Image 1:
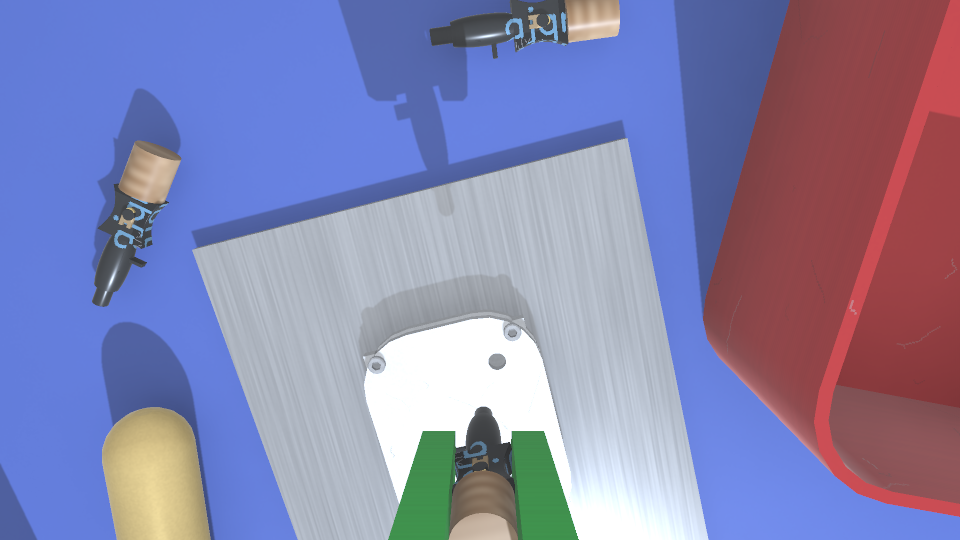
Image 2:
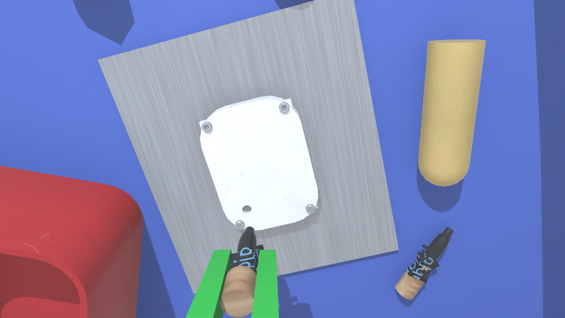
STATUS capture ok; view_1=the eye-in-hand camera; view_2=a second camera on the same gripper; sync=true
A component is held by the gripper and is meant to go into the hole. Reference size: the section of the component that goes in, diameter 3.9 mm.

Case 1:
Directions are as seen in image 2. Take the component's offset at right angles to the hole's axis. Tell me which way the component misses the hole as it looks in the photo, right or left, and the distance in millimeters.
Right, 3 millimeters
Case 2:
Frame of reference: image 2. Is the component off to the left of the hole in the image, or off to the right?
It's off to the right.
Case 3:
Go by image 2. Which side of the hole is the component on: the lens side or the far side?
the lens side
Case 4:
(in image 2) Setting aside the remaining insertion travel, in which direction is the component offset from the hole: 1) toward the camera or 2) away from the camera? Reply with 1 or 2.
1
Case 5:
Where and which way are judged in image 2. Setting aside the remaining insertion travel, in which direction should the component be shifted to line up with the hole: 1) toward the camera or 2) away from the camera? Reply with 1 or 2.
2
